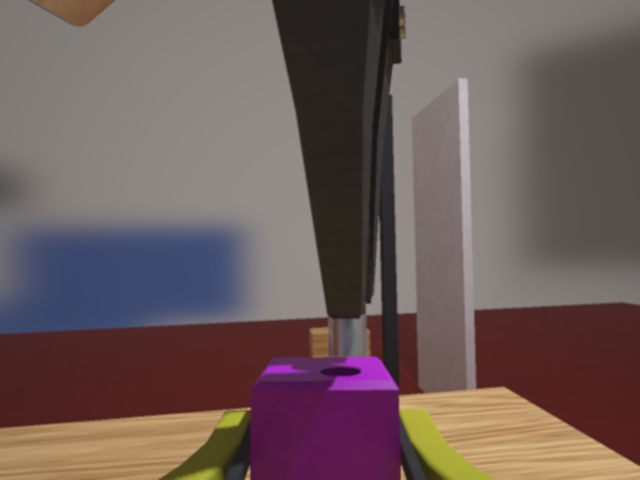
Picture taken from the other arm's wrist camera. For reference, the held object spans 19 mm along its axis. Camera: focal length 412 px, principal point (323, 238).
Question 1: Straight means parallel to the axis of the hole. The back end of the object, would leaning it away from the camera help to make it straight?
No
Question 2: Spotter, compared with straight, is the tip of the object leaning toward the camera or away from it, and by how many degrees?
Toward the camera, 9°
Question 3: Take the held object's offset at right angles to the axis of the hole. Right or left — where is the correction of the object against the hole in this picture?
Left
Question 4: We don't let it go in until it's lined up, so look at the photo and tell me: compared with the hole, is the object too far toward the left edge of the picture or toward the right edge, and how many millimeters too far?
Toward the right edge, 1.9 mm
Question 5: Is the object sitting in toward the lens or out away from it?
out
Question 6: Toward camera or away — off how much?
1.7 mm away from the camera.
